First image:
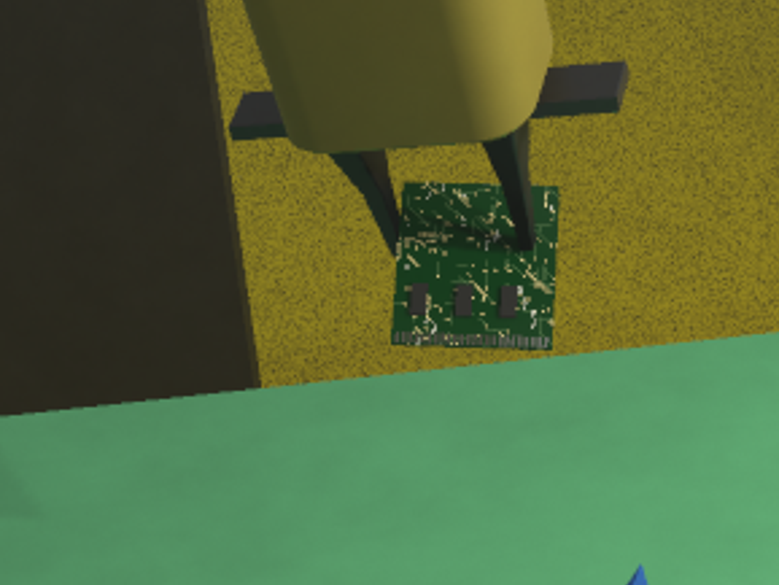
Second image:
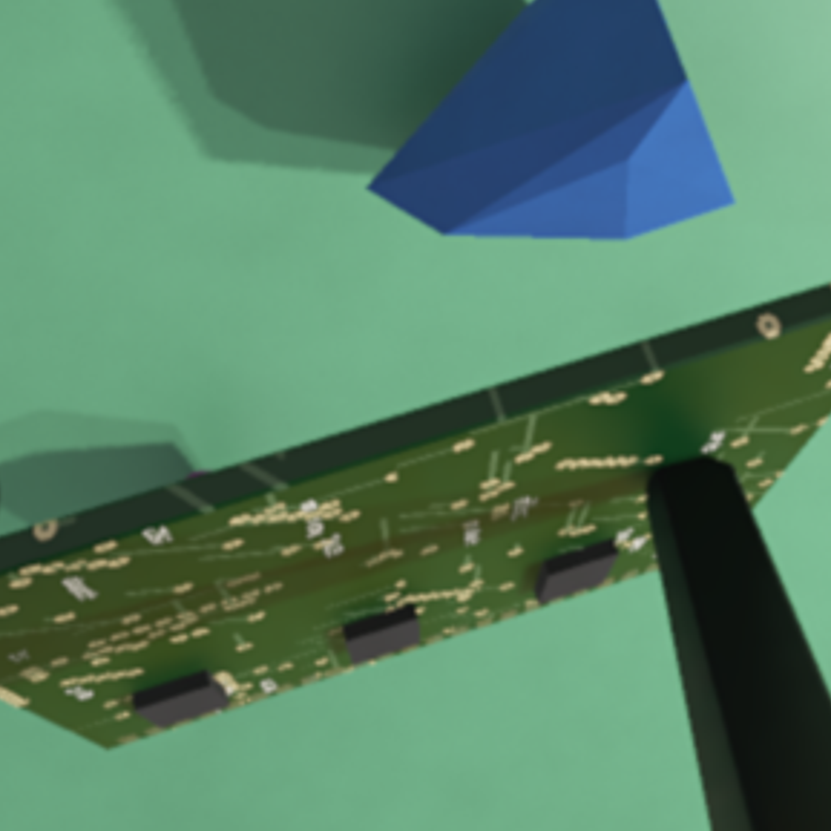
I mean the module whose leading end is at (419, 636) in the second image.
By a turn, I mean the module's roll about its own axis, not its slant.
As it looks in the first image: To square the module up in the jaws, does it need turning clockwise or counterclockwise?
Counterclockwise
